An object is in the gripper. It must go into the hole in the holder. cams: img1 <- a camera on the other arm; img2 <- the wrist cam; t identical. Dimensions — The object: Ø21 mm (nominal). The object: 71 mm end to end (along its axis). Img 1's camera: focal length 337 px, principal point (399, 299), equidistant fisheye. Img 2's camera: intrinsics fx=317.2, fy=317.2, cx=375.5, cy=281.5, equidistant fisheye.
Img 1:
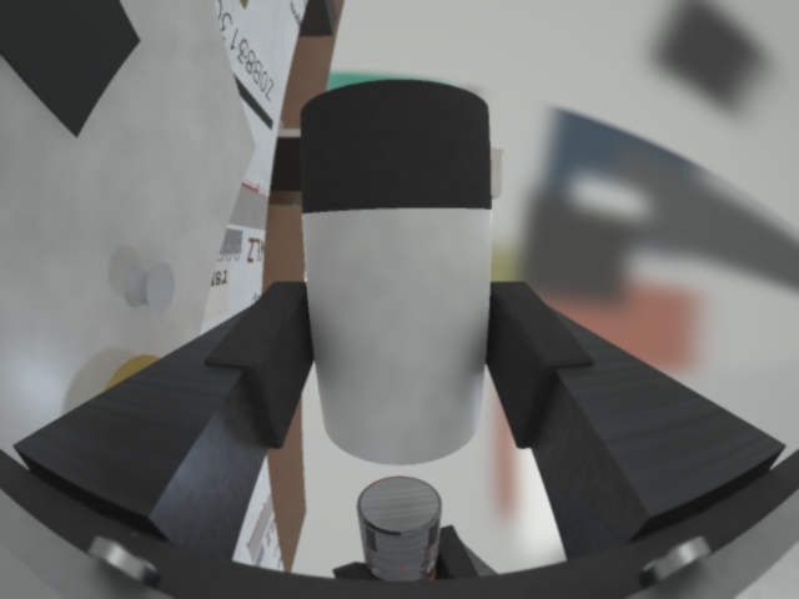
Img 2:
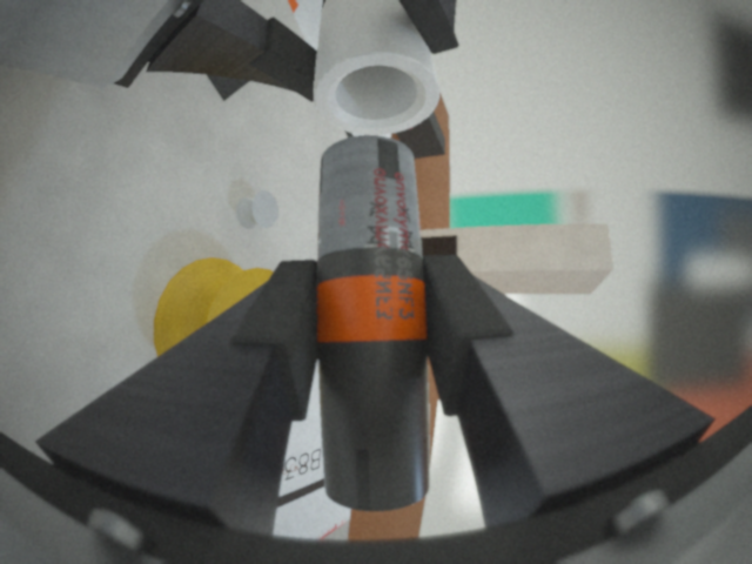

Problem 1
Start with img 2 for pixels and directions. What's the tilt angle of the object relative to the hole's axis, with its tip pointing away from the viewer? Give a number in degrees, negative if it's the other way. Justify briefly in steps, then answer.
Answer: If it were straight, the object would be seen about 58° from end-on
It's seen about 57° from end-on
Its back end leans 58 - 57 = 1° toward the viewer, so its tip points away from the viewer
Answer: +1

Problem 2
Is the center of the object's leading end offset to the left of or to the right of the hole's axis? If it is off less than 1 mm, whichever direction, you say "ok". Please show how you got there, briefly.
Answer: Tip at (366, 161), hole at (377, 99)
Gap along the axis ≈ 23.5 mm
Pushed straight in, it lands at (363, 89)
Its miss has a component of 13.0 px to the left
Scale that way ≈ 3.75 px/mm
Offset = 13.0 / 3.75 = 3.5 mm
Answer: left

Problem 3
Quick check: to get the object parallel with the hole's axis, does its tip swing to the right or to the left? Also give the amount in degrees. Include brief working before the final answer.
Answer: Tip at (366, 161)
50 mm back along its center line: (373, 395)
If it were straight, that would be at (379, 394)
The difference has a component of 5.1 px to the left
At about 5.16 px/mm, that's 5.1 / 5.16 = 1.0 mm
Its back end leans asin(1.0 / 50) = 1° that way, so its tip points to the right
Answer: left, 1°

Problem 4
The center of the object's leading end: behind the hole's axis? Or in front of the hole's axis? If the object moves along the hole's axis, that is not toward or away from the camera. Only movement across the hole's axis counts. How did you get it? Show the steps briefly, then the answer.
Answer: Img 2: tip at (366, 161), hole at (377, 99)
Img 1: tip at (399, 502), hole at (401, 414)
Let g be the gap along the axis, d the offset away from img 2's camera, and s the offset to the right in img 2
s ≈ -3.5 mm
In img 2 it looks 13.9 mm out along the axis: 0.73 g + 0.68 d + 0.02 s = 13.9
In img 1 it looks 22.6 mm out along the axis: 0.83 g - 0.51 d - 0.25 s = 22.6
Solving: g = 23.4 mm, d = -4.6 mm
Answer: in front

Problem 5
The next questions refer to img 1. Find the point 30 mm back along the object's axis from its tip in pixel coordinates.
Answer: (400, 564)

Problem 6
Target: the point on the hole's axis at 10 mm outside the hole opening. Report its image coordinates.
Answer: (402, 448)

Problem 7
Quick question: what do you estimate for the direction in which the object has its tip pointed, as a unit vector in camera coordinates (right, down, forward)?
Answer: [-0.01, -0.97, -0.23]

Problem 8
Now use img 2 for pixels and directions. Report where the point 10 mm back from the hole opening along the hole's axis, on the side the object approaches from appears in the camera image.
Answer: (379, 127)

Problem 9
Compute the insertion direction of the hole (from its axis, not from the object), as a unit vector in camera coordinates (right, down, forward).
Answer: [-0.05, -0.98, 0.18]

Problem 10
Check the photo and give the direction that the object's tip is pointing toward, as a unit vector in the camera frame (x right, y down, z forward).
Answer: [-0.03, -0.98, 0.20]

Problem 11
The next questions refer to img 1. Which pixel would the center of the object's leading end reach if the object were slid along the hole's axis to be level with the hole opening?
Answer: (396, 429)
